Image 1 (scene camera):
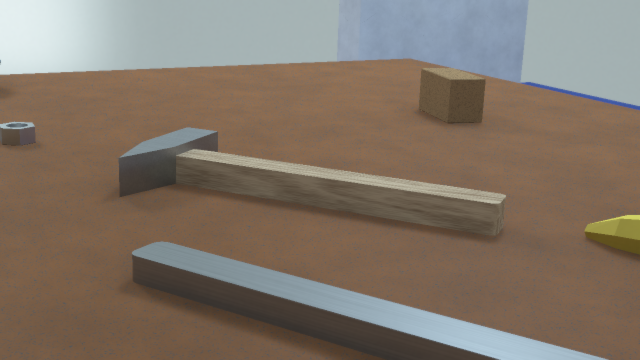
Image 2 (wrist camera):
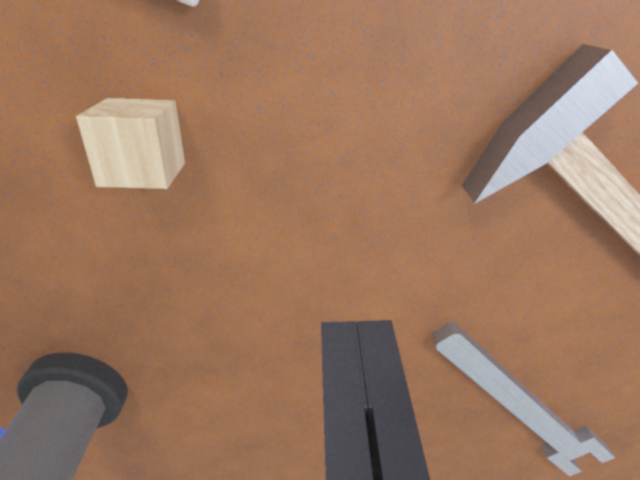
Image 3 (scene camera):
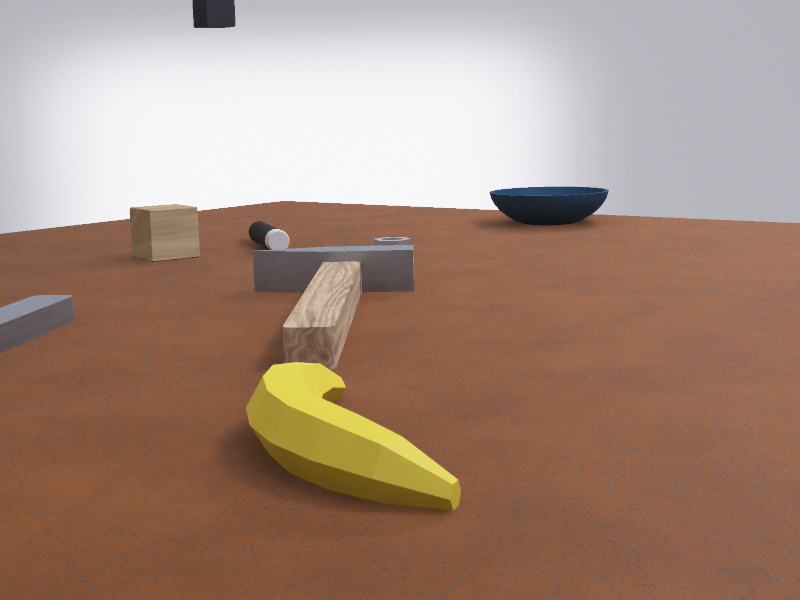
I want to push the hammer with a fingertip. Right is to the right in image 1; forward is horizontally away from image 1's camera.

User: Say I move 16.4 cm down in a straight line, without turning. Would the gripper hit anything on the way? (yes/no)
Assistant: no
